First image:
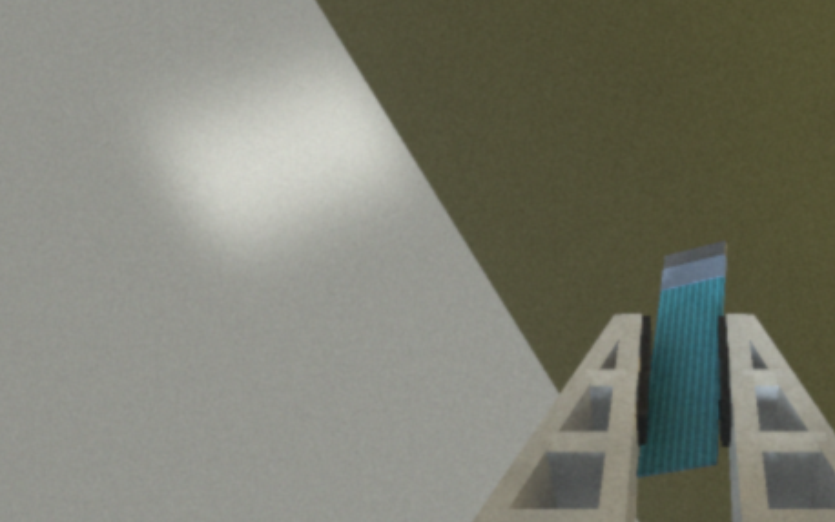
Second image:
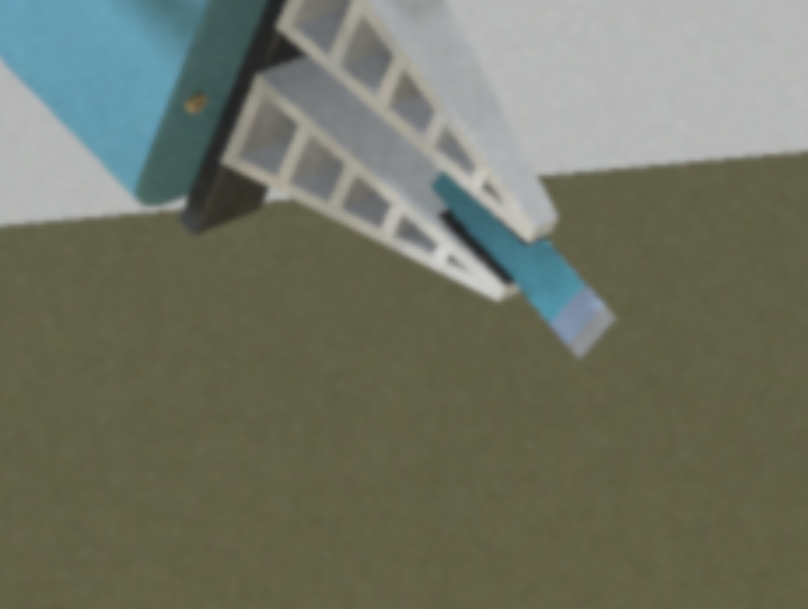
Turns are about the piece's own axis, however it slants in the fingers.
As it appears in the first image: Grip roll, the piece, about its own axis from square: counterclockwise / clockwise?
counterclockwise
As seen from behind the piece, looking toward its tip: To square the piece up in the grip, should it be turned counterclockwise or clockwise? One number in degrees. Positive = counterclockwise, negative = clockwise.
-20
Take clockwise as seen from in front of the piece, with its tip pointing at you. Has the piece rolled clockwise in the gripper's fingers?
yes
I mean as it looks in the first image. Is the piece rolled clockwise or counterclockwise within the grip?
counterclockwise
